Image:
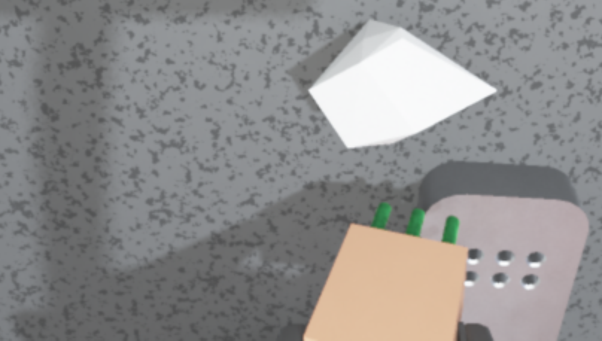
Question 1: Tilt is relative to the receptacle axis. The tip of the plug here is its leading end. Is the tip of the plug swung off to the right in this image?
Yes.

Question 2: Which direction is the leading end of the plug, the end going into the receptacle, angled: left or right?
right

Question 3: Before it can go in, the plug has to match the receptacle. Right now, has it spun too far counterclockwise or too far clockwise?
counterclockwise

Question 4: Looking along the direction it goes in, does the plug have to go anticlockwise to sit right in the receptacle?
No

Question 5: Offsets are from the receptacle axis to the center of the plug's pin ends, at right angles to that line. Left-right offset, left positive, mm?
19.0 mm

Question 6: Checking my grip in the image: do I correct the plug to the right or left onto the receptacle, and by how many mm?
Right, 19.0 mm

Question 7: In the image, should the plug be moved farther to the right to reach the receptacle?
Yes

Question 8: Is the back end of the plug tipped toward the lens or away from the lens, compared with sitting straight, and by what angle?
Toward the lens, 4°

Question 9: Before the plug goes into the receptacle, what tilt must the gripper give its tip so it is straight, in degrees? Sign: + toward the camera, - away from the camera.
+4°

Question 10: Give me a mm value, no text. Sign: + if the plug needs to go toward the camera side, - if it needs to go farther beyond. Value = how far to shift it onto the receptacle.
-25.0

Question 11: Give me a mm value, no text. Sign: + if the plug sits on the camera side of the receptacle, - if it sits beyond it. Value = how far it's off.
25.0
